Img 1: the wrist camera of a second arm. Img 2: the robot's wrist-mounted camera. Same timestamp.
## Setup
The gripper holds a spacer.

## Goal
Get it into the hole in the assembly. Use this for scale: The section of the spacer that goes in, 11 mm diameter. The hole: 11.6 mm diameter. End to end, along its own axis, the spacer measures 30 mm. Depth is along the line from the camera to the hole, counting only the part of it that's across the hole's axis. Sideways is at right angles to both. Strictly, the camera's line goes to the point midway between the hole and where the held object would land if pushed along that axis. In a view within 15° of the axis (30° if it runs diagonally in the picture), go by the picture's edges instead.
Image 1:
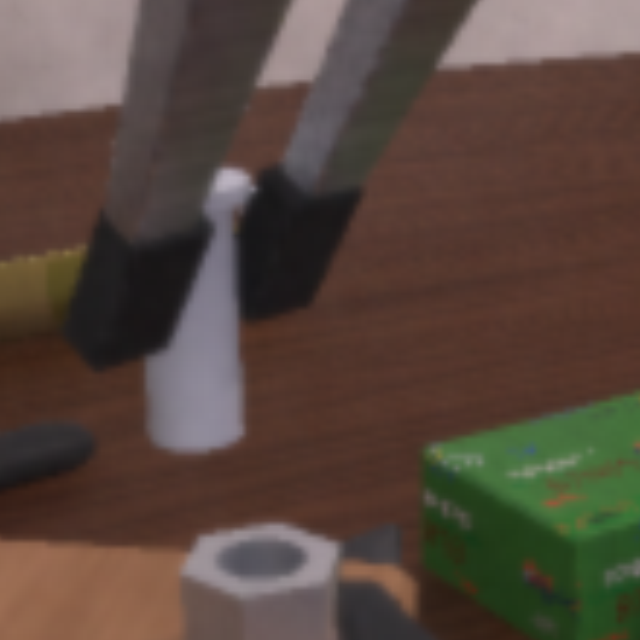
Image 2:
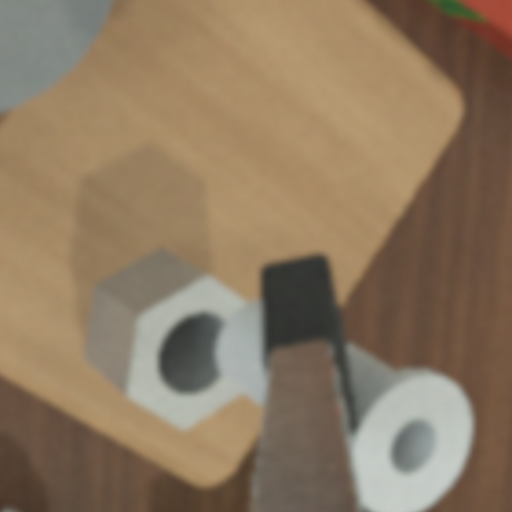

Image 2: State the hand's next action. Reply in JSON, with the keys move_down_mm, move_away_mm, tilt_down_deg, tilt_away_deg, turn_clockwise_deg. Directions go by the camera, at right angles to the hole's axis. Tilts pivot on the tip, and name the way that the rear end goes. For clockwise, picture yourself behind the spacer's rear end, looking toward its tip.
{"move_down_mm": 5.2, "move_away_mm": 7.8, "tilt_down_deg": 0, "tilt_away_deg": 0, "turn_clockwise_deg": 0}
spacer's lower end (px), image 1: [196, 433]
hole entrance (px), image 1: [261, 558]
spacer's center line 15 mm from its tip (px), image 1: [189, 311]
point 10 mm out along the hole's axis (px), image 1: [258, 486]
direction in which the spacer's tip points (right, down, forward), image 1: [0.04, 0.89, 0.46]
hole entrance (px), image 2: [196, 353]
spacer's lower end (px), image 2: [257, 343]
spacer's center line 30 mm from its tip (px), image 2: [410, 445]
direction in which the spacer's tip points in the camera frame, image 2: [-0.55, -0.20, 0.81]
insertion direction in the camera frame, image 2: [-0.55, -0.20, 0.81]
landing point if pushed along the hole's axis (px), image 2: [178, 292]
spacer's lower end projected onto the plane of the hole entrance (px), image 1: [205, 583]
